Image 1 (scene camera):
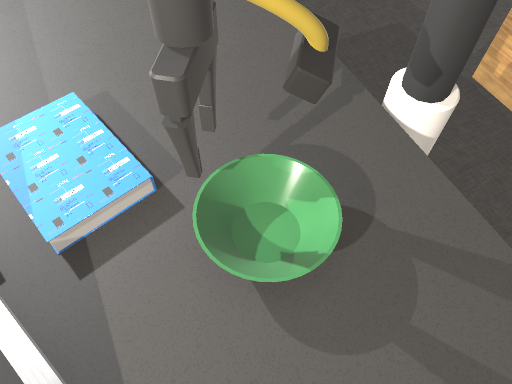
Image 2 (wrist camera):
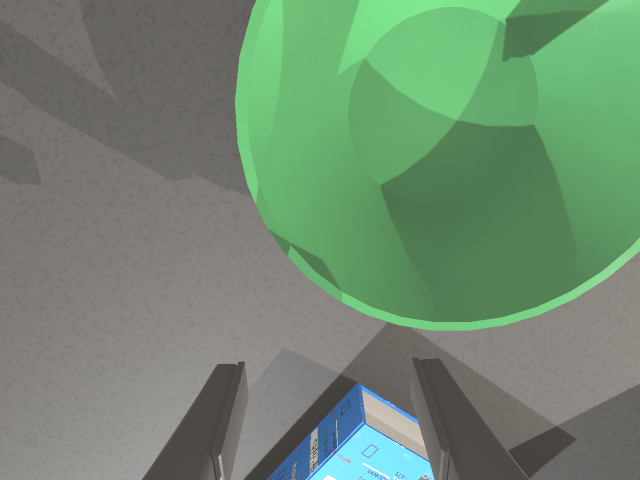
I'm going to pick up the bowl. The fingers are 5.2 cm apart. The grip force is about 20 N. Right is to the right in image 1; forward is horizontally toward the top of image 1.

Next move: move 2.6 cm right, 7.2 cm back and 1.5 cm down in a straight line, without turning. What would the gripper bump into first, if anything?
Nothing
